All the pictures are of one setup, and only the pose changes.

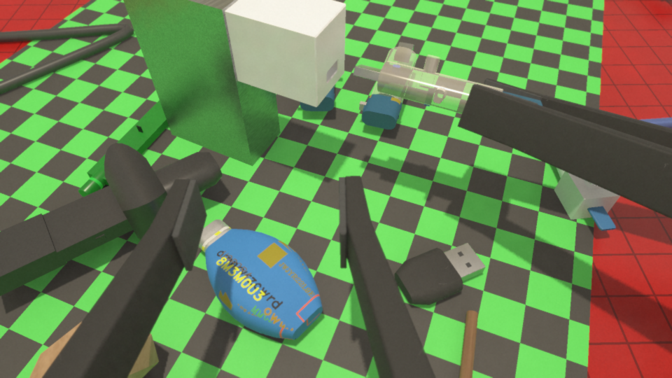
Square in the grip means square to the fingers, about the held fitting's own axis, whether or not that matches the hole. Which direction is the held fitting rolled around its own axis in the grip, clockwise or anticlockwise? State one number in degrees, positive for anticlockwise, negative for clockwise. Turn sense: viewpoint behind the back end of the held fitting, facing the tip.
0
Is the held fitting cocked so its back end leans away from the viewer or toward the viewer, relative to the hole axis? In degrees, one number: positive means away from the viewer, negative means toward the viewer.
3
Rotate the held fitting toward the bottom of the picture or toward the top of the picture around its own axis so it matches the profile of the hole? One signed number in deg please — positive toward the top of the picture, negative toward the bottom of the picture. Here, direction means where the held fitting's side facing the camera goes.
-29
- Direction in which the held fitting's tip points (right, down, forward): [-0.92, -0.30, 0.24]

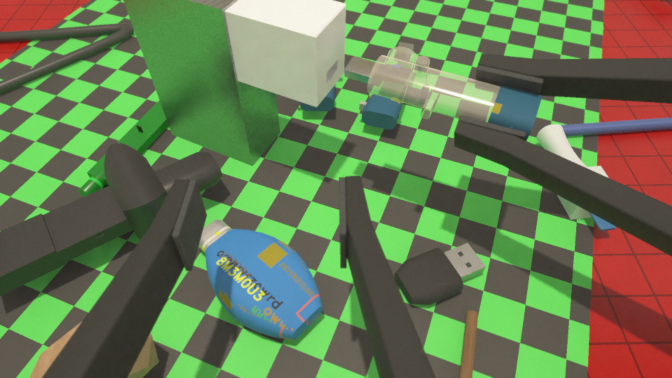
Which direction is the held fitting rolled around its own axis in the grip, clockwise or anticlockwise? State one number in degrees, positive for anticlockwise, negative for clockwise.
-25
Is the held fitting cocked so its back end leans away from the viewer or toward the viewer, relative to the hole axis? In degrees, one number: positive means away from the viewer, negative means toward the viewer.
1
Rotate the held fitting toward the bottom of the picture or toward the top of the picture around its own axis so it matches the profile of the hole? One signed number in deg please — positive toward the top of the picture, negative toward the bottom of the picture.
4
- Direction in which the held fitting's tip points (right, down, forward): [-0.91, -0.33, 0.27]

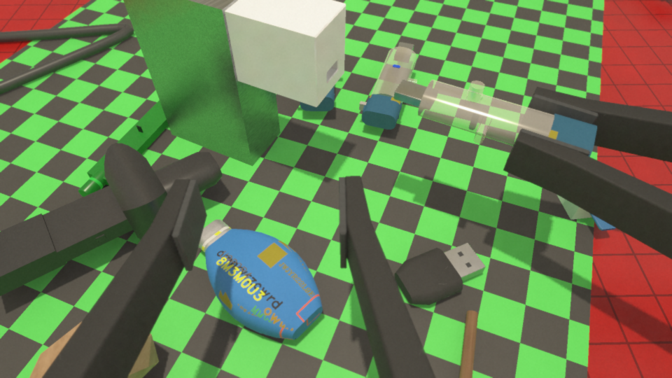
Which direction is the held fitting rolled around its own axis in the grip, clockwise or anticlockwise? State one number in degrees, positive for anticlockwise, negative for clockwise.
-2
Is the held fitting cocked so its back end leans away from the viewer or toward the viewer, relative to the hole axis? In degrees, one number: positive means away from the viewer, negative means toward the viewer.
0
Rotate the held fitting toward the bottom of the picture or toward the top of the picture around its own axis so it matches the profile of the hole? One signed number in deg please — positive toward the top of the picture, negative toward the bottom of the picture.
-2
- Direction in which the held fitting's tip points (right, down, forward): [-0.89, -0.35, 0.28]

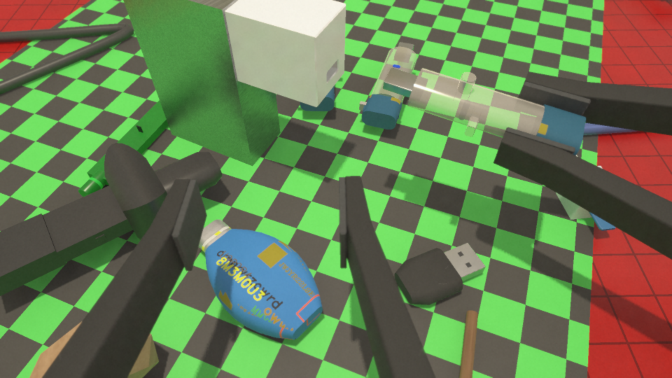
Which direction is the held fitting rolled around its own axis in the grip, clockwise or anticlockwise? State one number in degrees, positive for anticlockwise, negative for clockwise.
-13
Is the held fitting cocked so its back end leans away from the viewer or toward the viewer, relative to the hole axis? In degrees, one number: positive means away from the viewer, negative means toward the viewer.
5
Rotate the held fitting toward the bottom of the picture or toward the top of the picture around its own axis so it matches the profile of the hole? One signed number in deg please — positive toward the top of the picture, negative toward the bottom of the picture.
3
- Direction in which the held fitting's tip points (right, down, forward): [-0.92, -0.35, 0.20]

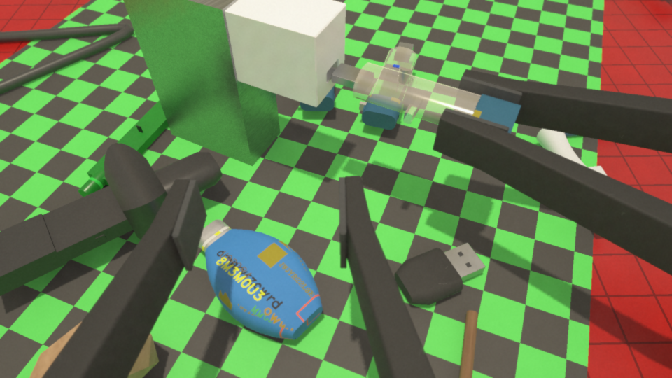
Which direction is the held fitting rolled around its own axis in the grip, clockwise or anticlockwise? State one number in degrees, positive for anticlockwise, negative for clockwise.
0
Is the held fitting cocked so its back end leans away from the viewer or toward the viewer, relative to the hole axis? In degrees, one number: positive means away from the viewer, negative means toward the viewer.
0
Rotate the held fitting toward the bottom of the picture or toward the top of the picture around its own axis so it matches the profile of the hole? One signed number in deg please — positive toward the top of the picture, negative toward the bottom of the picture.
0
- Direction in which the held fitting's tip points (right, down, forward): [-0.89, -0.35, 0.28]

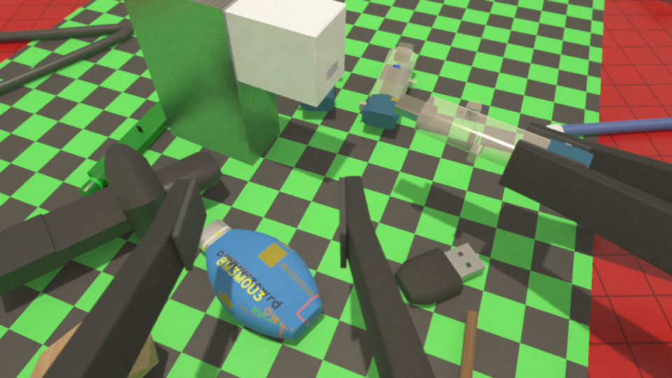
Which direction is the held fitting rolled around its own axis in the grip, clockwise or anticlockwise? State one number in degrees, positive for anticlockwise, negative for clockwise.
21
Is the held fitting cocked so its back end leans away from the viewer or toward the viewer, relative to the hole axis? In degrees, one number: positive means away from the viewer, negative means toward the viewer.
-5
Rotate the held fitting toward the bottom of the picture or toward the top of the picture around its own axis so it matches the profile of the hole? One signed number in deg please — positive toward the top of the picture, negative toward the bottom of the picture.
-2
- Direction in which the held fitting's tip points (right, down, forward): [-0.84, -0.41, 0.34]
